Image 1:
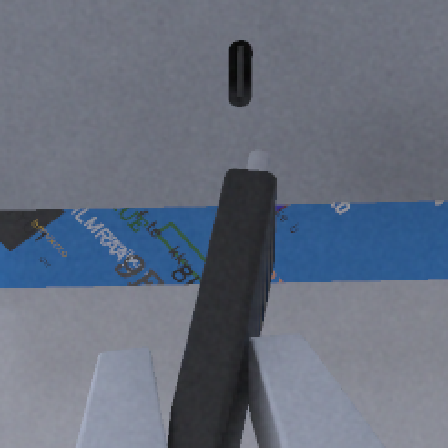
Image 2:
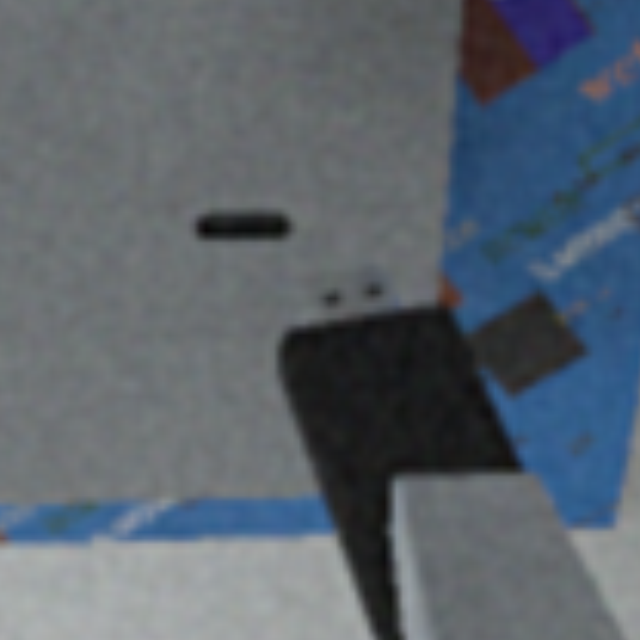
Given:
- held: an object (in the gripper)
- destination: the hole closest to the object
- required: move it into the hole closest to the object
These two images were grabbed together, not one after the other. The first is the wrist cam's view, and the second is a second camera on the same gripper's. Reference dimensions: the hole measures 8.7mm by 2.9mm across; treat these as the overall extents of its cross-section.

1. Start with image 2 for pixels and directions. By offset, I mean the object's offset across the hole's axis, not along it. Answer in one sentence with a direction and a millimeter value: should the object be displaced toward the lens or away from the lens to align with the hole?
It should be displaced 1.1 mm away from the lens.

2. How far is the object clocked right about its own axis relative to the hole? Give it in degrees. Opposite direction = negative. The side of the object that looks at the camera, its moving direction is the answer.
0.0

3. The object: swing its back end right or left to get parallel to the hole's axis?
Left

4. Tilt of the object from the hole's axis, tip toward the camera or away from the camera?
Toward

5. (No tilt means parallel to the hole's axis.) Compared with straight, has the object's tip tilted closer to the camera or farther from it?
Closer to the camera.
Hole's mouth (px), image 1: (240, 74)
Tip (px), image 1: (259, 176)
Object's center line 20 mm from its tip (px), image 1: (234, 299)
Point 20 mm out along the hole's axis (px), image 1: (247, 154)
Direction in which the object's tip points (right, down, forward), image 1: [0.19, -0.77, 0.60]
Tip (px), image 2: (340, 278)
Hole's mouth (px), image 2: (243, 227)
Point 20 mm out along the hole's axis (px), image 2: (253, 363)
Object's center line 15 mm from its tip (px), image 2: (392, 408)
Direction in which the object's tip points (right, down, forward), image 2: [-0.29, -0.80, 0.52]
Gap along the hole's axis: 10.9 mm
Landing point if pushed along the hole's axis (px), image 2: (330, 207)
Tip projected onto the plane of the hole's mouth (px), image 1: (255, 132)

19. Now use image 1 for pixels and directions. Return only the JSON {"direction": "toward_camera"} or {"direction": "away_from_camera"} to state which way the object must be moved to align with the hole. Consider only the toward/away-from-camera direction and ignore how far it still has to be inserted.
{"direction": "toward_camera"}

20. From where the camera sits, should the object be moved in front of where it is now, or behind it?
in front
